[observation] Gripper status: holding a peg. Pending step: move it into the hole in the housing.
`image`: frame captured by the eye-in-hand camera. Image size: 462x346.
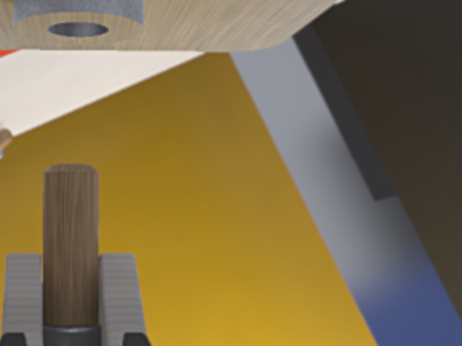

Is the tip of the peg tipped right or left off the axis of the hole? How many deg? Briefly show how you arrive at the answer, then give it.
Tip at [71, 165]
30 mm back along its center line: [70, 327]
If it were straight, that would be at [67, 325]
The difference has a component of 2.8 px right
At about 5.38 px/mm, that's 2.8 / 5.38 = 0.5 mm
Its back end leans asin(0.5 / 30) = 1° that way, so its tip points left
So: 1° left

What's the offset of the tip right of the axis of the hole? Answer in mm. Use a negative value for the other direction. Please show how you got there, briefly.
Tip at [71, 165], hole at [78, 29]
Gap along the axis ≈ 23.6 mm
Pushed straight in, it lands at [74, 36]
Its miss has a component of 3.2 px left
Scale that way ≈ 5.56 px/mm
Offset = 3.2 / 5.56 = 0.6 mm
So: -0.6

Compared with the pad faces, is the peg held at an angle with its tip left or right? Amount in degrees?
0°

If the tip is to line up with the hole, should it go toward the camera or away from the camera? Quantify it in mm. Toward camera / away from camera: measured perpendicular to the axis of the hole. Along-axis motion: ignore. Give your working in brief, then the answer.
Tip at [71, 165], hole at [78, 29]
Gap along the axis ≈ 23.6 mm
Pushed straight in, it lands at [74, 36]
Its miss has a component of 6.7 px away from the camera
Scale that way ≈ 1.35 px/mm
Offset = 6.7 / 1.35 = 5.0 mm
So: 5.0 mm toward

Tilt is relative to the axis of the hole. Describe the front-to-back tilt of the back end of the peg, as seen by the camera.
Leaning toward the camera
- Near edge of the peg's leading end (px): [71, 163]
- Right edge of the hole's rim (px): [108, 30]
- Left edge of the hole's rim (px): [47, 29]
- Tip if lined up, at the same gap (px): [74, 164]
